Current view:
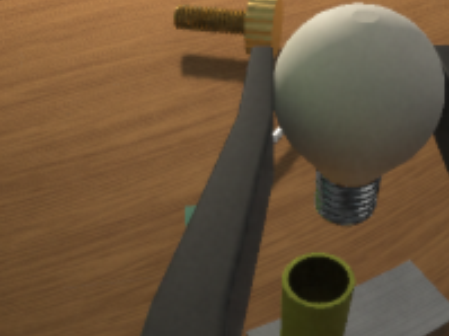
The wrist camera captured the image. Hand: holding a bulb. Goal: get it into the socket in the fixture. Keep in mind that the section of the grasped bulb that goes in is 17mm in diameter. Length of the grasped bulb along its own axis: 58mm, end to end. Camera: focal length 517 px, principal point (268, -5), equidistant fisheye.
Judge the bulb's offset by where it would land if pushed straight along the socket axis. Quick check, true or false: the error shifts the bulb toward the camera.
False

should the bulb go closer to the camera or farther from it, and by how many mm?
closer to the camera, 3.8 mm

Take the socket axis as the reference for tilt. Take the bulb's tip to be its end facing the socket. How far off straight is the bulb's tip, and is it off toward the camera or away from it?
5°, away from the camera

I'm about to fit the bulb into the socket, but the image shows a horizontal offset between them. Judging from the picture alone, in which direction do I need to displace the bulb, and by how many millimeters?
Left, 4.7 mm.
